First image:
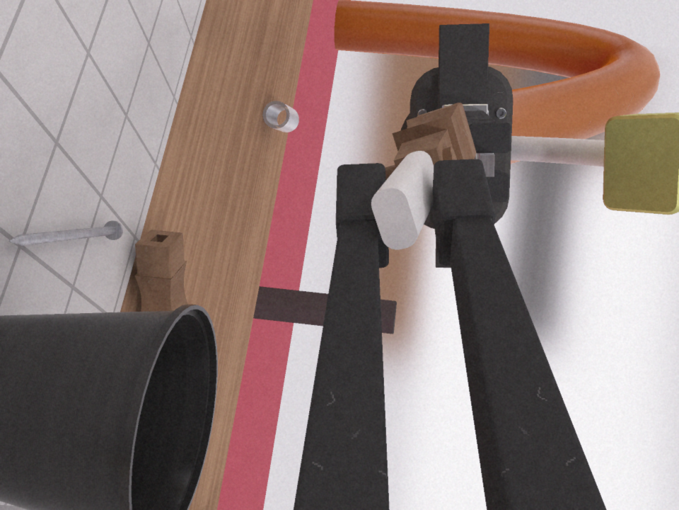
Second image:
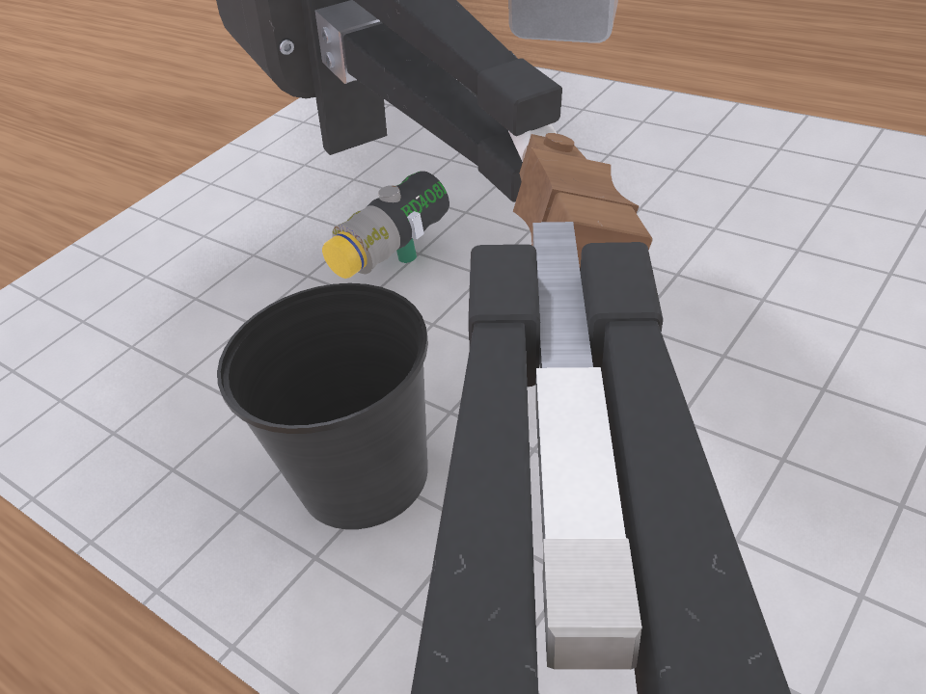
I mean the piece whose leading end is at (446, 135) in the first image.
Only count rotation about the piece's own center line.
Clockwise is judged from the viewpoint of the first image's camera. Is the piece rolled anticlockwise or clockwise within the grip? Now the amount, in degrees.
17° anticlockwise
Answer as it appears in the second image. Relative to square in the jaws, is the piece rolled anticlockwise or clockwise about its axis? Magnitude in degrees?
17° clockwise
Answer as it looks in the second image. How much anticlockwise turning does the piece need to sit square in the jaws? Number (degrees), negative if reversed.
+17
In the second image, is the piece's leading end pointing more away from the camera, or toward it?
toward
